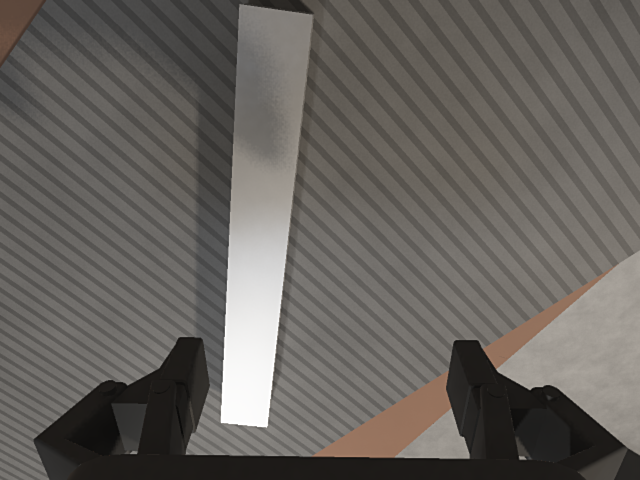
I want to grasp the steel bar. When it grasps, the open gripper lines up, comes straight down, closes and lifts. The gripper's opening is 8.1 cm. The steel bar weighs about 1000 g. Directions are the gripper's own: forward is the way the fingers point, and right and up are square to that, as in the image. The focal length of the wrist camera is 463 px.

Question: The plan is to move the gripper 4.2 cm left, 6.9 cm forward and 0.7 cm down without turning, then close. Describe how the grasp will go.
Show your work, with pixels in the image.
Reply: Open fingertips: (155, 271) and (325, 272)
Their height above the table: 2.8 cm
Way in: clear.
Between the pads: nothing. They close 0.7 cm short of it.
Answer: The fingers miss it, and close on air.

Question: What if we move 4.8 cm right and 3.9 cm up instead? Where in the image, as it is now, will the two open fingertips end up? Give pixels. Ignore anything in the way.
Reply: (354, 263) and (632, 265)

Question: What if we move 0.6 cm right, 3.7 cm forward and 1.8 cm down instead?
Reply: (246, 335) and (437, 336)

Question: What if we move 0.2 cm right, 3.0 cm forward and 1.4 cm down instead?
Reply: (232, 337) and (432, 339)

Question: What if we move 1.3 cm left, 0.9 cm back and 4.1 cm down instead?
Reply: (177, 466) and (402, 470)

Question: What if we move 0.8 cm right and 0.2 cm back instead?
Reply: (230, 366) and (475, 368)

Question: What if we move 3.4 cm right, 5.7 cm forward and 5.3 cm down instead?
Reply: (314, 364) and (478, 366)
